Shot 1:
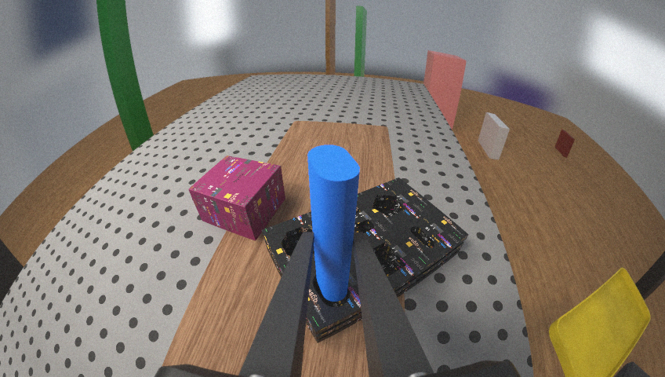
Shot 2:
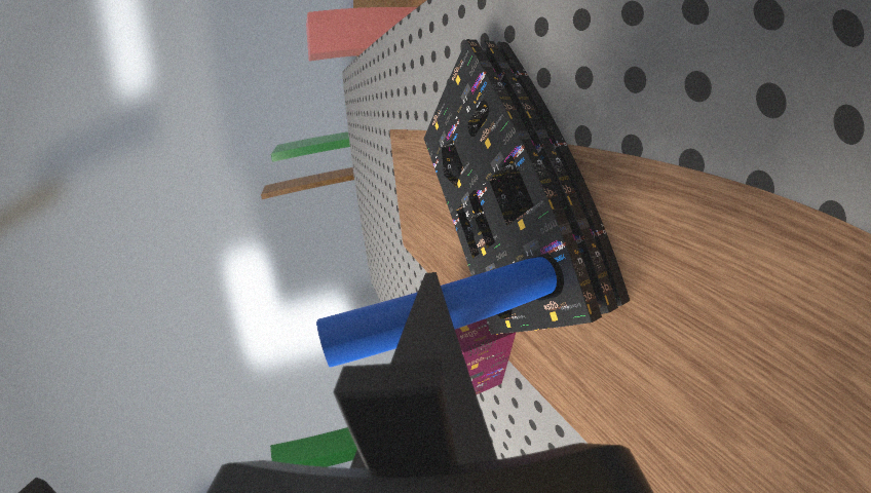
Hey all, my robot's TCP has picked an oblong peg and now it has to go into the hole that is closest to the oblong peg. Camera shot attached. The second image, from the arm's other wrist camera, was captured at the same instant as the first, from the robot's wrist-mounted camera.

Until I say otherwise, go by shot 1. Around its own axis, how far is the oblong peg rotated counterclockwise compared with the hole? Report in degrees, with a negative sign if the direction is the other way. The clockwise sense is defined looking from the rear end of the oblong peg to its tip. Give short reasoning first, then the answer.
Across its tip, its midline runs from (319, 287) to (343, 280)
Matched to the hole, that would run from (320, 289) to (342, 278)
So it's rolled about 10° clockwise
Final answer: -10
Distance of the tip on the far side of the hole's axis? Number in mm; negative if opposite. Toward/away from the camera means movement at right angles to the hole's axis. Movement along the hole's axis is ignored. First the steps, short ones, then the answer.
Shot 1: tip at (331, 284), hole at (330, 288)
Shot 2: tip at (537, 276), hole at (542, 278)
Let g be the gap along the axis, d the offset away from shot 1's camera, and s the offset to the right in shot 1
s ≈ 0.6 mm
In shot 1 it looks 3.4 mm out along the axis: 0.47 g + 0.88 d = 3.4
In shot 2 it looks 2.4 mm out along the axis: 0.81 g + 0.51 d - 0.3 s = 2.4
Solving: g = 1.1 mm, d = 3.3 mm
Final answer: 3.3
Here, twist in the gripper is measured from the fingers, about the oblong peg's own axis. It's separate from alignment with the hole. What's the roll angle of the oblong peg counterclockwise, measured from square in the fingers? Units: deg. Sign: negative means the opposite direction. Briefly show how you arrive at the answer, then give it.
Across its tip, its midline runs from (319, 287) to (343, 280)
Square in the fingers, that would run from (319, 283) to (344, 283)
So it's rolled about 20° counterclockwise
Final answer: 20
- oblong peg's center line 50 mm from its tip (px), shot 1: (332, 248)
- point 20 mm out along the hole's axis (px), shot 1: (331, 275)
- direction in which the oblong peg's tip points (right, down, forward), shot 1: [0.00, 0.79, 0.62]
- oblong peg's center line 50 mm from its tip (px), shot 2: (459, 302)
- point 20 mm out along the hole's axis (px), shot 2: (513, 288)
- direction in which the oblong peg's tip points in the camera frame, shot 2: [0.92, -0.22, 0.33]
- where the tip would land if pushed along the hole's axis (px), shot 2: (538, 275)
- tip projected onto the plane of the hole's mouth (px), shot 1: (331, 284)
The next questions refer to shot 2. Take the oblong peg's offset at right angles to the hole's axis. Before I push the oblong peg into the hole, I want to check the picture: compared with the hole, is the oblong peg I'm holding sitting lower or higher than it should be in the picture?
higher
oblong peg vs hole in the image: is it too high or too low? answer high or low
high
